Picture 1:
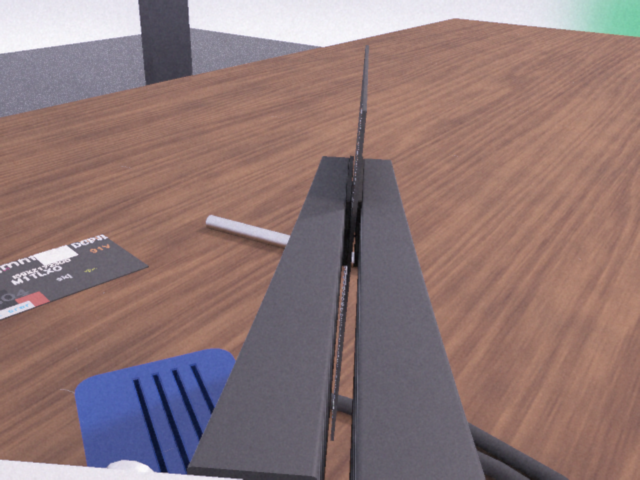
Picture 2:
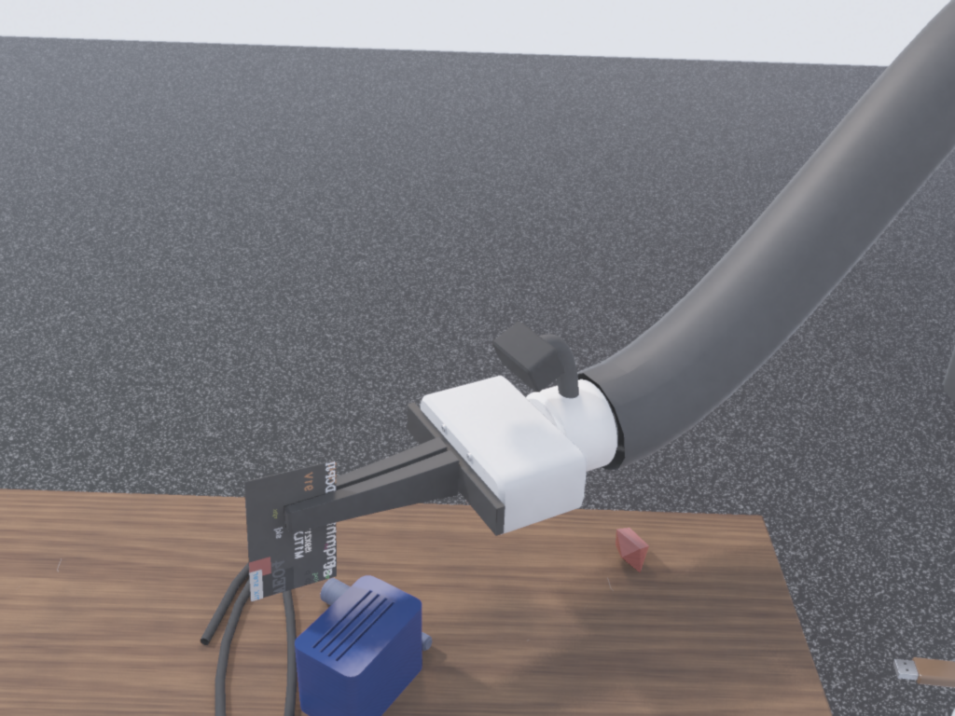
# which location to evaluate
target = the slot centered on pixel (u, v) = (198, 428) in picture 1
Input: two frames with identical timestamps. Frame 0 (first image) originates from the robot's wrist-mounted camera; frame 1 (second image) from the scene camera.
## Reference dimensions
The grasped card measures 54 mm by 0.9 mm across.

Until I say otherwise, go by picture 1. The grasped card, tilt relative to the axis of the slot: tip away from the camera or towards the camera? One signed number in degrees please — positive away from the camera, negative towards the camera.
4
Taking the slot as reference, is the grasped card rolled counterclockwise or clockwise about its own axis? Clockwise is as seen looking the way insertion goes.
clockwise
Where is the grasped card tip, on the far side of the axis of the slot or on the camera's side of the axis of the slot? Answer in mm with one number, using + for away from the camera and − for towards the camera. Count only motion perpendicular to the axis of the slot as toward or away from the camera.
16
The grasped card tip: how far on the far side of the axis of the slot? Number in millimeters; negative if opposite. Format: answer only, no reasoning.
16
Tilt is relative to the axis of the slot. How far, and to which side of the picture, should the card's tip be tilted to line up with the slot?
2° to the right
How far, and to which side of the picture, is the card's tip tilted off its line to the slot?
2° to the left
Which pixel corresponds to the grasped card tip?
(337, 369)
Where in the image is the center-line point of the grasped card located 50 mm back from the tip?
(352, 216)
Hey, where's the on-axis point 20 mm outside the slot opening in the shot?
(193, 367)
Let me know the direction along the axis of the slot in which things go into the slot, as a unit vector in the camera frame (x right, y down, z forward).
[-0.03, 0.90, 0.44]
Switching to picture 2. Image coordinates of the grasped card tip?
(294, 588)
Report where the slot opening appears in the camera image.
(350, 622)
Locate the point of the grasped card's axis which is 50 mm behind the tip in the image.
(292, 522)
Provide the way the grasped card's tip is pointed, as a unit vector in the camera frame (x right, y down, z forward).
[-0.06, 0.88, 0.46]
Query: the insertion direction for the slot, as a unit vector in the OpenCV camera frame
[-0.03, 0.86, 0.52]
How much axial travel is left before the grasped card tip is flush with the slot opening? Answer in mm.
6 mm
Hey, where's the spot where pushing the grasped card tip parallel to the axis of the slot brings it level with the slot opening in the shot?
(295, 595)
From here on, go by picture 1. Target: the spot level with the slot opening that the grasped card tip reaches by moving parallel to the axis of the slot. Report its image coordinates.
(336, 385)
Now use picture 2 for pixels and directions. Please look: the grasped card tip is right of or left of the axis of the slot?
left
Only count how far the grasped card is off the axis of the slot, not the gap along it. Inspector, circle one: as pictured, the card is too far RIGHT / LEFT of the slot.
Left
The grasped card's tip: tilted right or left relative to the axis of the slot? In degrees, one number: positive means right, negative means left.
-3
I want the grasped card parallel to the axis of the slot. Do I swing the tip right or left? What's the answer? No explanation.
right
